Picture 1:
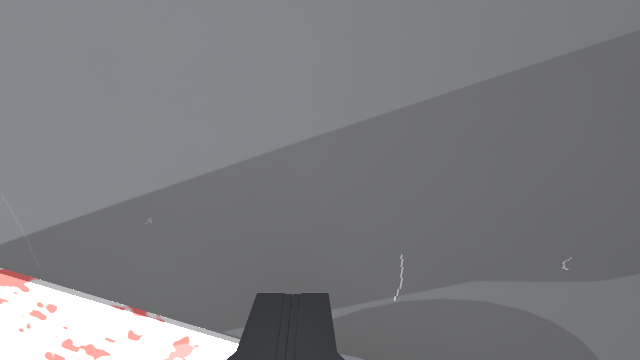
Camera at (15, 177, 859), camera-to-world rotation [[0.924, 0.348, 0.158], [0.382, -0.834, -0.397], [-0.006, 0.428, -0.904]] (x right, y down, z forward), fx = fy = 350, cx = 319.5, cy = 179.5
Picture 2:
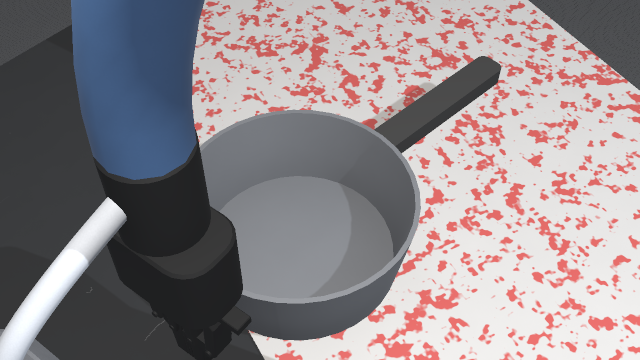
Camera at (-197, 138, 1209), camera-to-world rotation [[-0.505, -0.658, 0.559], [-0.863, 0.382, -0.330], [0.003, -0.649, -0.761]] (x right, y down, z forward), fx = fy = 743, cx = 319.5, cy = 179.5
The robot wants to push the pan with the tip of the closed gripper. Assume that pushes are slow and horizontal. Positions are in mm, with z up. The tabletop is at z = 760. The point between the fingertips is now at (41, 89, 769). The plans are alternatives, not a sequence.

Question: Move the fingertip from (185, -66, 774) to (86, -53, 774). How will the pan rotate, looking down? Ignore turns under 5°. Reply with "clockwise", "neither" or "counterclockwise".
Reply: clockwise

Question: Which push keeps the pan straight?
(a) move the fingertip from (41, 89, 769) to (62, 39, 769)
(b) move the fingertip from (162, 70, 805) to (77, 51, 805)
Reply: (a)
